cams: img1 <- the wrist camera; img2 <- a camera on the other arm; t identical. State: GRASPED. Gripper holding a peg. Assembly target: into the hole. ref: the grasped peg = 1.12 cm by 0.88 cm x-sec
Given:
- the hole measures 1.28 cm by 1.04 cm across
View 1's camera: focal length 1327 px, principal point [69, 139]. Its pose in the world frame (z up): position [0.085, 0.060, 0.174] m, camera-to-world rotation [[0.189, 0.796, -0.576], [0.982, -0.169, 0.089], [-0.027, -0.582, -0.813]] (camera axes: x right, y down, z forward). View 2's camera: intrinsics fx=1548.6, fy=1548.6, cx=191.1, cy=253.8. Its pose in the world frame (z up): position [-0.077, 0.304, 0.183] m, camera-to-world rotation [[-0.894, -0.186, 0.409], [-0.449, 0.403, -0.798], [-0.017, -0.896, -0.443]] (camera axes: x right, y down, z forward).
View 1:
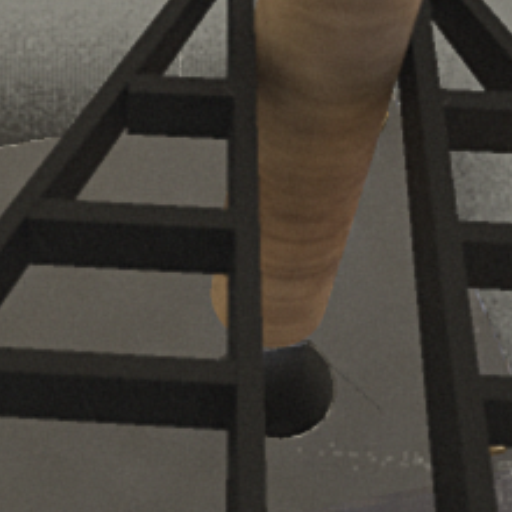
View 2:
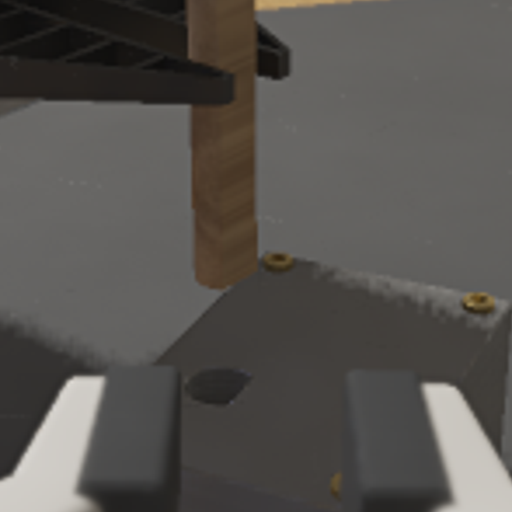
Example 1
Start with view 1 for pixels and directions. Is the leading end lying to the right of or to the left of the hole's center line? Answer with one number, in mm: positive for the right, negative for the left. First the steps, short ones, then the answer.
Leading end at [268, 295], hole at [275, 382]
Gap along the axis ≈ 20.8 mm
Pushed straight in, it lands at [250, 387]
Its miss has a component of 23.2 px to the left
Scale that way ≈ 9.23 px/mm
Offset = 23.2 / 9.23 = 2.5 mm
Final answer: -2.5
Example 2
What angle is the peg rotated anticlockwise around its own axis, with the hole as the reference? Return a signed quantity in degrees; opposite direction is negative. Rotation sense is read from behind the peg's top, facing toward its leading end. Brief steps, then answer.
Across its leading end, its midline runs from [211, 292] to [325, 298]
Matched to the hole, that would run from [212, 305] to [323, 286]
So it's rolled about 15° clockwise
Final answer: -15
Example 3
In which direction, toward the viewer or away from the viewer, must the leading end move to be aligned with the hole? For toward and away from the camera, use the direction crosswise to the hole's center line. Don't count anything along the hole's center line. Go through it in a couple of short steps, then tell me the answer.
View 1: leading end at [268, 295], hole at [275, 382]
View 2: leading end at [226, 275], hole at [220, 385]
Let g be the gap along the axis, d the offset away from view 1's camera, and s the offset to the right in view 1
s ≈ -2.5 mm
In view 1 it looks 7.9 mm out along the axis: 0.44 g + 0.9 d + 0.02 s = 7.9
In view 2 it looks 19.1 mm out along the axis: 0.86 g - 0.41 d - 0.31 s = 19.1
Solving: g = 20.7 mm, d = -1.3 mm
Final answer: away
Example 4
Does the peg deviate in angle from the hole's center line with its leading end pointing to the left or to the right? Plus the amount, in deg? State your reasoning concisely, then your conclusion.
Leading end at [268, 295]
30 mm back along its center line: [311, 109]
If it were straight, that would be at [304, 110]
The difference has a component of 6.8 px to the right
At about 12.85 px/mm, that's 6.8 / 12.85 = 0.5 mm
Its top leans asin(0.5 / 30) = 1° that way, so its leading end points to the left
Final answer: left, 1 deg
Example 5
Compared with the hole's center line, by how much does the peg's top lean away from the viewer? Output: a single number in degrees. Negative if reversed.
0
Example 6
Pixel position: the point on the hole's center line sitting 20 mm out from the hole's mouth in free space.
[295, 294]
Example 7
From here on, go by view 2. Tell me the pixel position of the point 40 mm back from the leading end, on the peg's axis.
[222, 57]
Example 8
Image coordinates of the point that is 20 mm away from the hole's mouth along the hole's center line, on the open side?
[219, 285]
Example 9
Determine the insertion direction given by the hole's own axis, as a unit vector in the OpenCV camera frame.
[0.02, 0.90, 0.44]
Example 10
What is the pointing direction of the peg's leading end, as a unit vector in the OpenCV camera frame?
[0.03, 0.89, 0.46]
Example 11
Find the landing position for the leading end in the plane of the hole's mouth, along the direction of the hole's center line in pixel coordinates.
[227, 377]
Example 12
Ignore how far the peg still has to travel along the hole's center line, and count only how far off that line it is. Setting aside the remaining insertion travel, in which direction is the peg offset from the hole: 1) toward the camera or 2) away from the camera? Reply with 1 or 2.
2
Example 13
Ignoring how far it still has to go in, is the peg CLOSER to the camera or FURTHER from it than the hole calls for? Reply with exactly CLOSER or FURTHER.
FURTHER
